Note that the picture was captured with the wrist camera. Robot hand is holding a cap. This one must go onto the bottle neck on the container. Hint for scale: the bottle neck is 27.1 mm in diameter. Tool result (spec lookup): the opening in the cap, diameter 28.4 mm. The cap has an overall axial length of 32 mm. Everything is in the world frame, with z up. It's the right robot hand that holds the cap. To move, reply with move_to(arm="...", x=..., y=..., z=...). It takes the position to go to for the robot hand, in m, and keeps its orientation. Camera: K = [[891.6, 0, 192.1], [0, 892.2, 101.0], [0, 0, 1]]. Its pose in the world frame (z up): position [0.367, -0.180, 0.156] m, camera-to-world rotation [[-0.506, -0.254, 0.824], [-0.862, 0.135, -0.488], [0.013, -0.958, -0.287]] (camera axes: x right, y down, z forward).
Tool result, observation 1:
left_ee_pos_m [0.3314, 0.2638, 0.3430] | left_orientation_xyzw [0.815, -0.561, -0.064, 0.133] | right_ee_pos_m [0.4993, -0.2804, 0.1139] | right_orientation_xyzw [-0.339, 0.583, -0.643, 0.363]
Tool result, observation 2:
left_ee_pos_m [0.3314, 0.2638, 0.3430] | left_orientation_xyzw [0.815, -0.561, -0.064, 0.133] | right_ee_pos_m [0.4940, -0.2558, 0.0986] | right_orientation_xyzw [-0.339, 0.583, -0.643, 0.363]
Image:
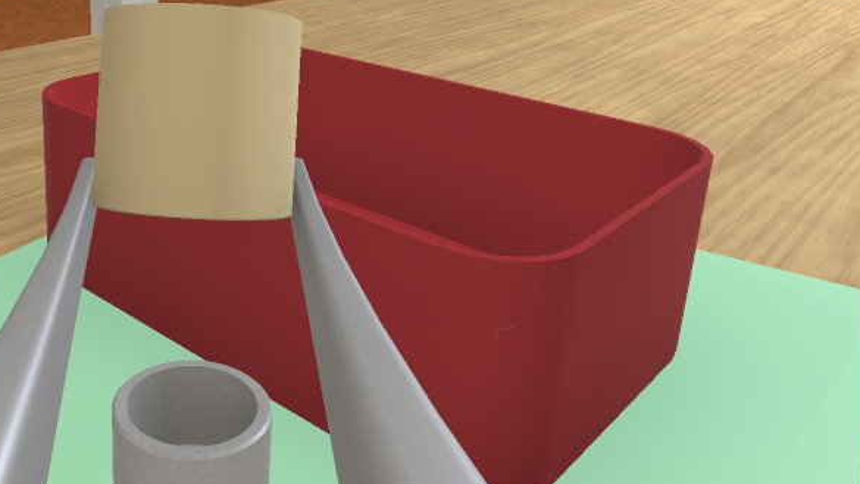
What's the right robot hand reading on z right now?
0.0986

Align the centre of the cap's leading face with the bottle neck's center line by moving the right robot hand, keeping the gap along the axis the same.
move_to(arm="right", x=0.4877, y=-0.2527, z=0.0986)

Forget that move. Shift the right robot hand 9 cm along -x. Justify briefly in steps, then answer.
Now at [0.4940, -0.2558, 0.0986]
Move by [-0.0900, 0.0000, 0.0000]
x: 0.4940 - 0.0900 = 0.4040
y: -0.2558 + 0.0000 = -0.2558
z: 0.0986 + 0.0000 = 0.0986
=> move_to(arm="right", x=0.4040, y=-0.2558, z=0.0986)
